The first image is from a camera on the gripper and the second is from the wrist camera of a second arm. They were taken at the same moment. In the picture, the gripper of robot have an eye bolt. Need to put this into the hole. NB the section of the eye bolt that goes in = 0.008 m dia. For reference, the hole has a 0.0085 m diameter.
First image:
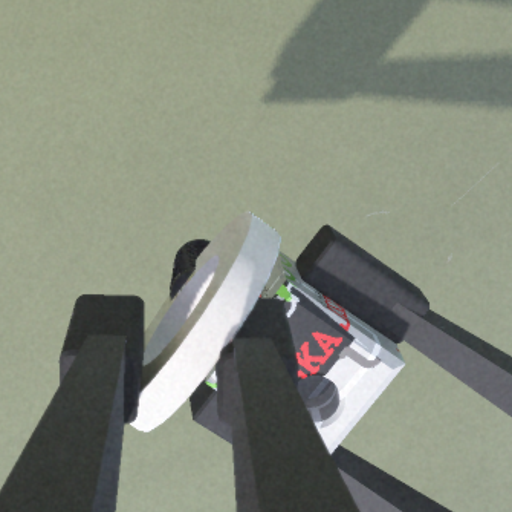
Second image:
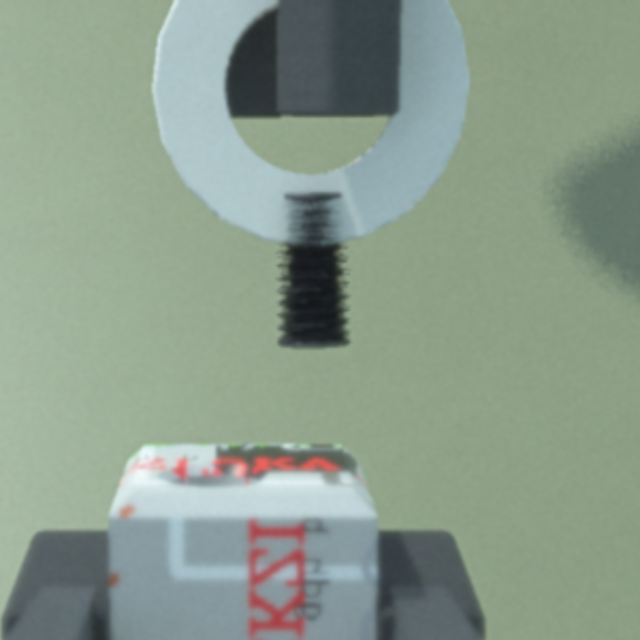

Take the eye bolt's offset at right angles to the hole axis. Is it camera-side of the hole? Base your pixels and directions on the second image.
No.
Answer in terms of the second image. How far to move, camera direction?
31.2 mm toward the camera.
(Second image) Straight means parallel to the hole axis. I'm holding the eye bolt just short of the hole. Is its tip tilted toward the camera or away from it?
Toward the camera.
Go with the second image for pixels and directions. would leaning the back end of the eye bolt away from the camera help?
no
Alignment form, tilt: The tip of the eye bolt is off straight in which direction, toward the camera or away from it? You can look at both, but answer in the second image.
The tip is off straight by 2° toward the camera.
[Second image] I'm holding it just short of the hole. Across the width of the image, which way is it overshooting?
To the right.
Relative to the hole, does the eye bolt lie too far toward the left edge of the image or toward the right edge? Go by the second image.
It lies too far toward the right edge.
